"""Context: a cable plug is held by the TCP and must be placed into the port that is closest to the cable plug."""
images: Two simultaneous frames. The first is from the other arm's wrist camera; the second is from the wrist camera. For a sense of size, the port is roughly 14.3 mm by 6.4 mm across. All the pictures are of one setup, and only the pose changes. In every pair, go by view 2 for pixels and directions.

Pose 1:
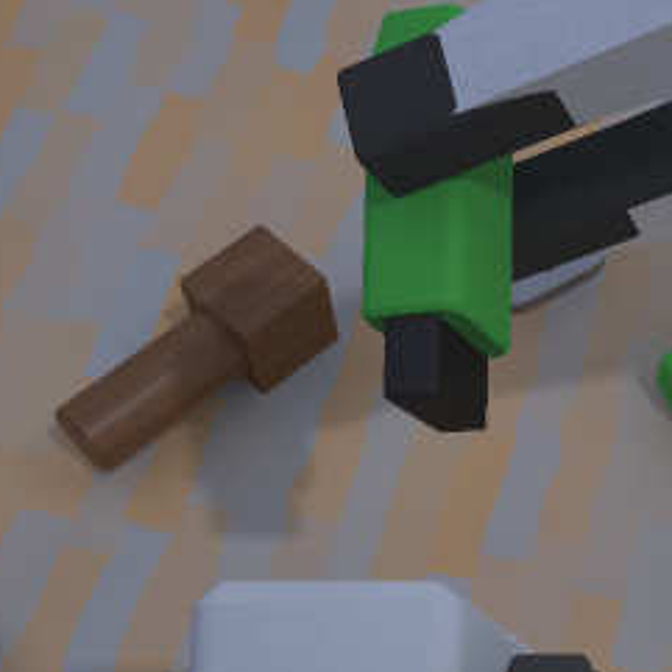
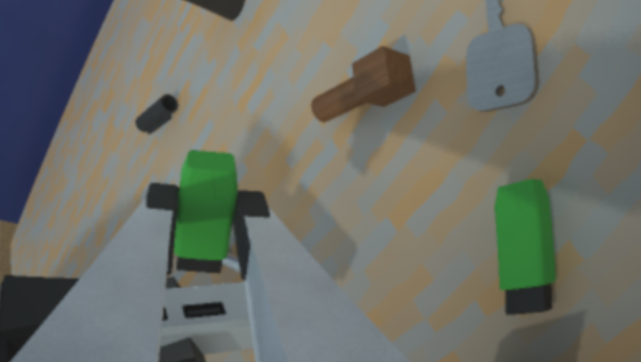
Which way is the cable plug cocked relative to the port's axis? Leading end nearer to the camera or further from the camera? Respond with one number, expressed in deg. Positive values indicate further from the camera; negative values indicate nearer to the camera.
0
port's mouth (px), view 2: (204, 310)
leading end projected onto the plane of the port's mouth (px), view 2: (193, 310)

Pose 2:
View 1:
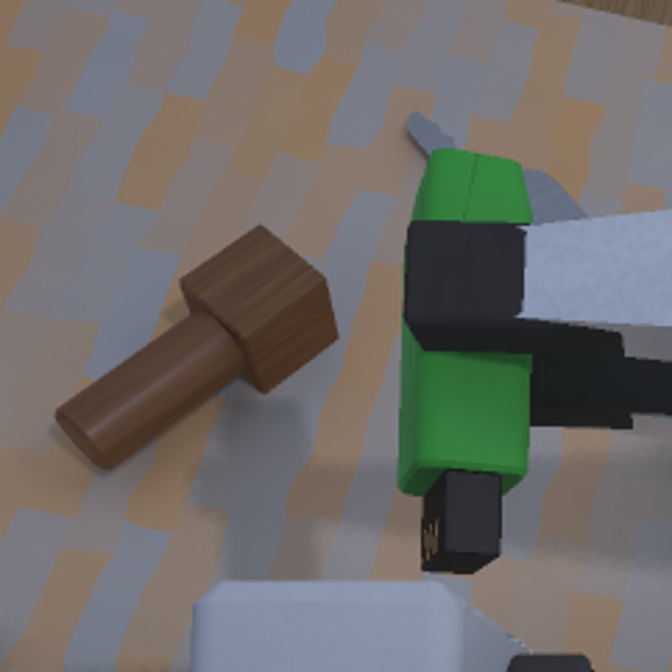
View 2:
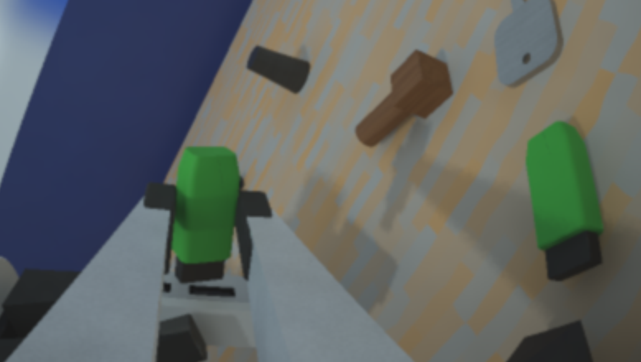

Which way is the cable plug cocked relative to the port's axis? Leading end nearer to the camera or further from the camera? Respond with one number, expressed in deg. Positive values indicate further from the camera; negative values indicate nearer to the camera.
0
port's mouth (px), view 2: (212, 291)
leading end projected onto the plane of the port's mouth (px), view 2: (197, 293)

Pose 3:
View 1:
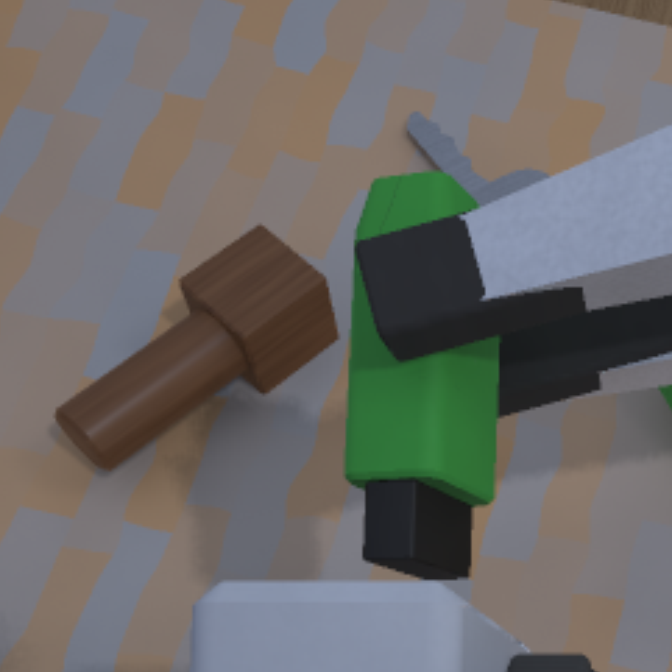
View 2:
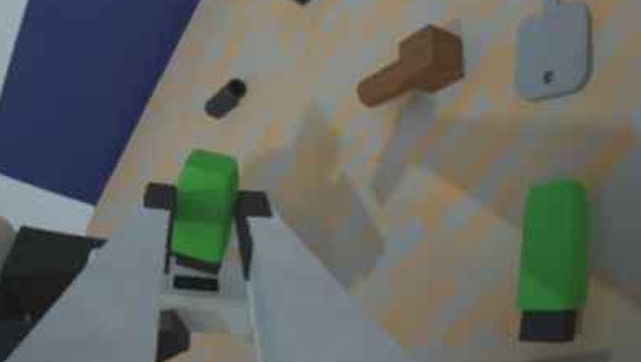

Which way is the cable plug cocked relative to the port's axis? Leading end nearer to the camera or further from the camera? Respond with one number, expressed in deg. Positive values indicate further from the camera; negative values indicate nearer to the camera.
1
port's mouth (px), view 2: (196, 283)
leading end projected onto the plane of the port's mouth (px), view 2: (196, 277)

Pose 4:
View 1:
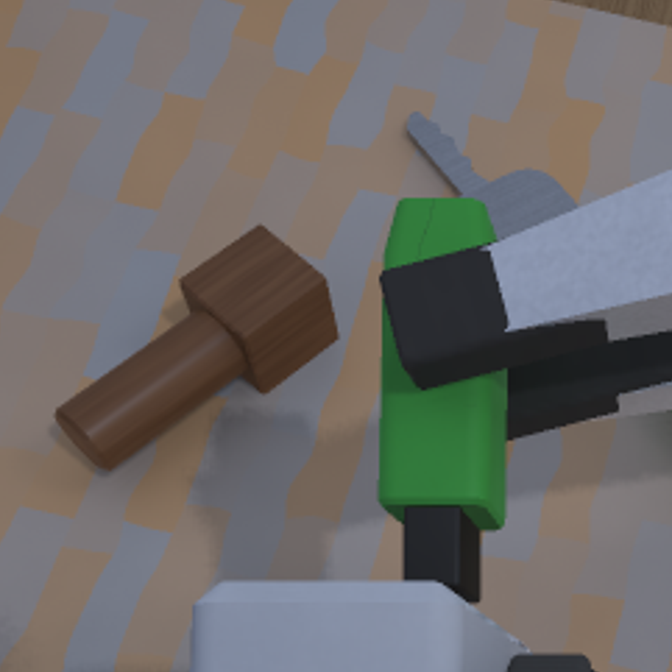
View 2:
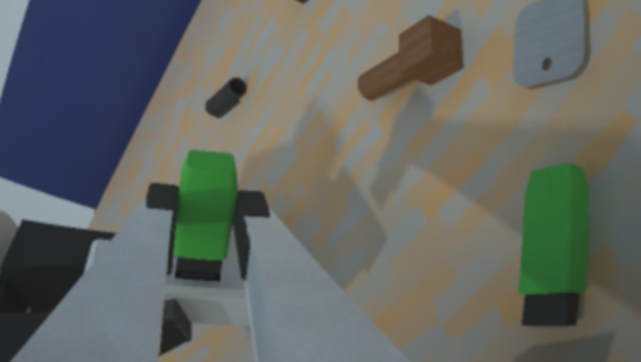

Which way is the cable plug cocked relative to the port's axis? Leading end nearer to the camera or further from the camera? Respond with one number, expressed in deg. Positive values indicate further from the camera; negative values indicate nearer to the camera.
0
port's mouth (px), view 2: (197, 273)
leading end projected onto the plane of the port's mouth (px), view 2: (197, 273)

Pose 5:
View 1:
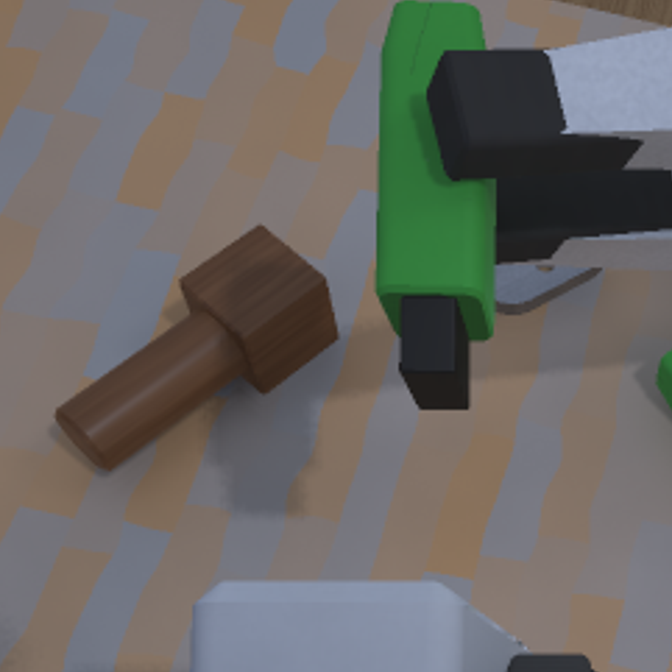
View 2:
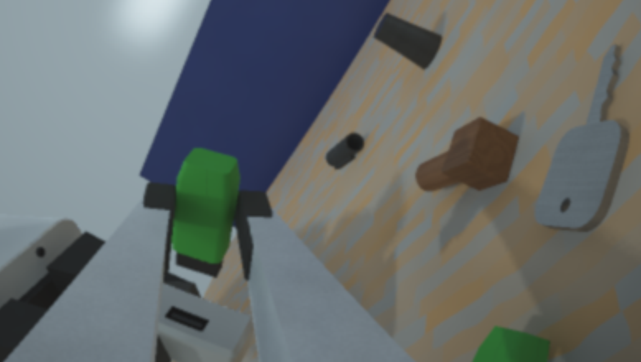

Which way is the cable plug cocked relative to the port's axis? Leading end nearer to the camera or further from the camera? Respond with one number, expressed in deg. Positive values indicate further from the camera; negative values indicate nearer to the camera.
0
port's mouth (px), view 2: (186, 318)
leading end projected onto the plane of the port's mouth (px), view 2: (192, 317)
